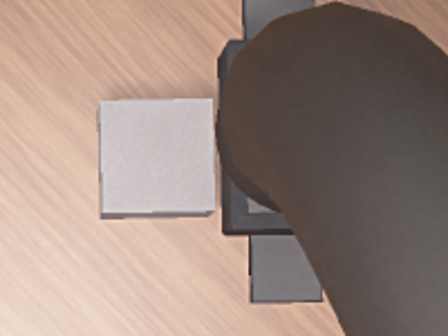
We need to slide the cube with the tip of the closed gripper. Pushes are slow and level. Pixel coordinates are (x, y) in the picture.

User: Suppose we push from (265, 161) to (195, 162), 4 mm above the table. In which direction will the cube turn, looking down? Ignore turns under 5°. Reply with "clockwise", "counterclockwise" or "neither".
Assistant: neither
